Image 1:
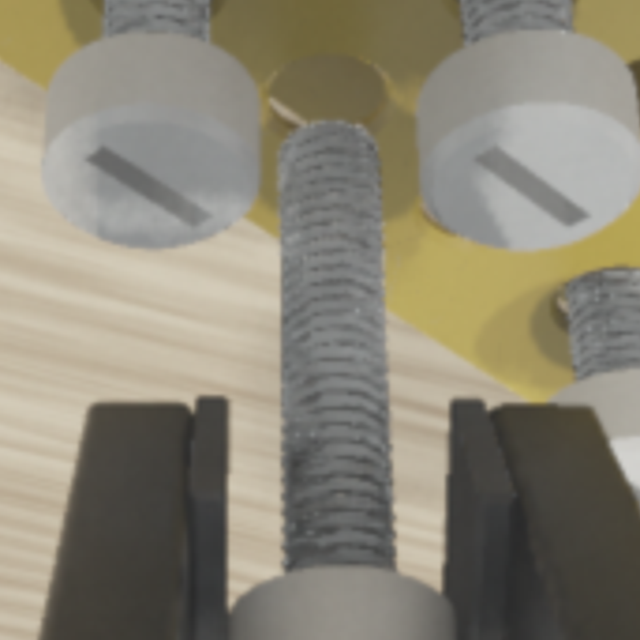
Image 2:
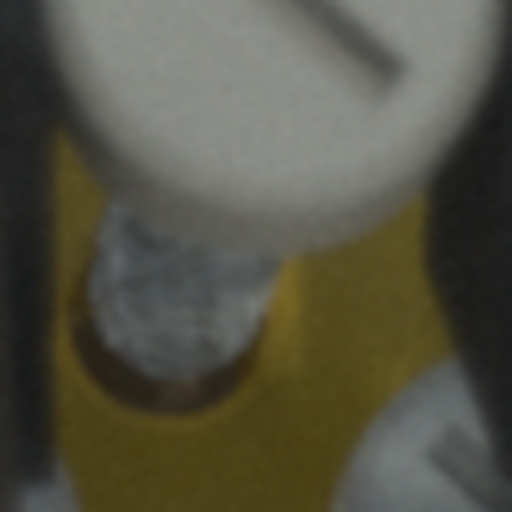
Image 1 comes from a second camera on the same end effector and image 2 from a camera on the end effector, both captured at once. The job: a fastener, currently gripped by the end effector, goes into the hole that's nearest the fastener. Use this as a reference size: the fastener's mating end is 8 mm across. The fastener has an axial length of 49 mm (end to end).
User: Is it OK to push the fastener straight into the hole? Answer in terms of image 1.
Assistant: Yes. It's lined up and straight, so push it straight in.
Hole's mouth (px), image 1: (327, 102)
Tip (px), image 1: (329, 151)
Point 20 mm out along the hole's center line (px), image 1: (332, 305)
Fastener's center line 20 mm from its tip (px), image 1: (334, 362)
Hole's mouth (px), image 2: (167, 315)
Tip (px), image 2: (174, 295)
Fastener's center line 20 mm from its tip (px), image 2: (208, 190)
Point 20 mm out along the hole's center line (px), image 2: (198, 217)
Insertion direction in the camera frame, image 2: [0.04, 0.36, 0.93]
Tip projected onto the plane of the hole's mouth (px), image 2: (167, 318)
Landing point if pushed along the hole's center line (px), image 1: (327, 101)
